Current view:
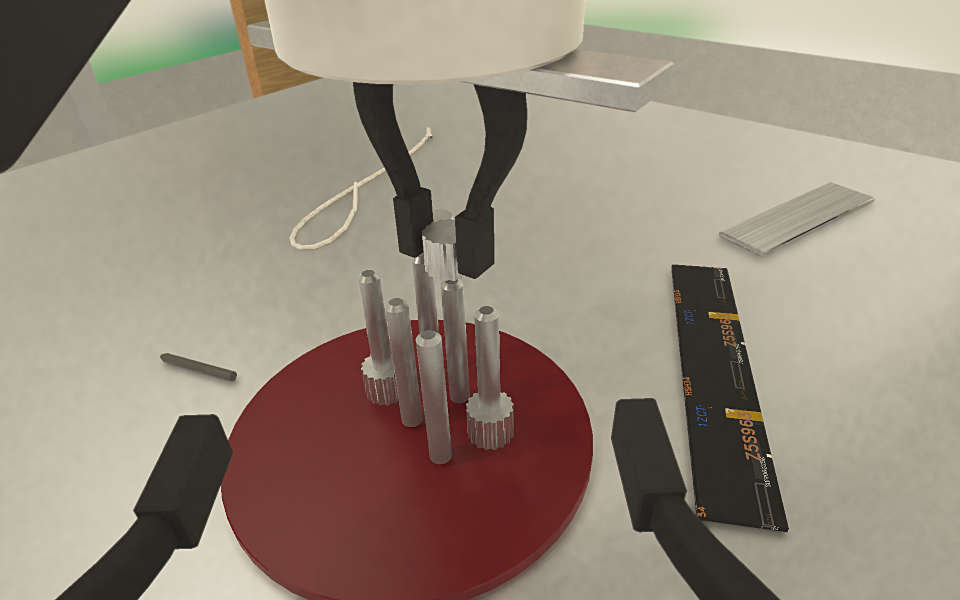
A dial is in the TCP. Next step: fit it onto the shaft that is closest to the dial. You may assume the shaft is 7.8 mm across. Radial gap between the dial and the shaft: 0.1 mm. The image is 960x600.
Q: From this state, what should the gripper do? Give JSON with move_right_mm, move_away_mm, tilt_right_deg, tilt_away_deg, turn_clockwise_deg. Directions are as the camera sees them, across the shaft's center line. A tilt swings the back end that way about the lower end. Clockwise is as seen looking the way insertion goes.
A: {"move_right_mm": 0.0, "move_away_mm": 0.0, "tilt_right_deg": 0, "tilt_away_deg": 0, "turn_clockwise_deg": 0}

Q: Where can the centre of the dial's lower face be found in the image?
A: (450, 267)

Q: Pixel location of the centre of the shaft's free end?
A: (451, 280)

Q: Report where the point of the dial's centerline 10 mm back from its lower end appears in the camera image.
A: (448, 241)

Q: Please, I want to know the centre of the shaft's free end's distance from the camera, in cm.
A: 21.1 cm

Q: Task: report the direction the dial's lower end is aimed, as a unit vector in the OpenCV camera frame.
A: [0.03, 0.81, 0.58]

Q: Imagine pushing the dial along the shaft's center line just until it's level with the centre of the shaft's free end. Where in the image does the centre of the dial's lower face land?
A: (451, 280)
